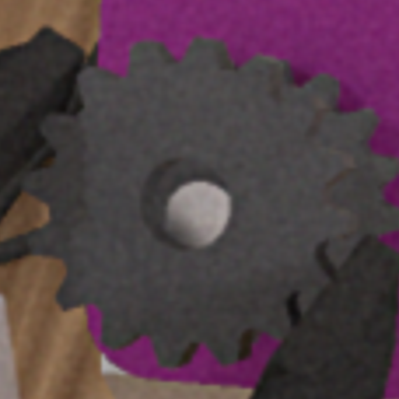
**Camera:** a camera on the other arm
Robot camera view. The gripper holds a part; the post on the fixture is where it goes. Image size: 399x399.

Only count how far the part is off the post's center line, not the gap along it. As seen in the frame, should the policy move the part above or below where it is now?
Below
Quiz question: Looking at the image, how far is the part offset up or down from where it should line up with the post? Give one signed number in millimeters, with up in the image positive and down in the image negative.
+2 mm
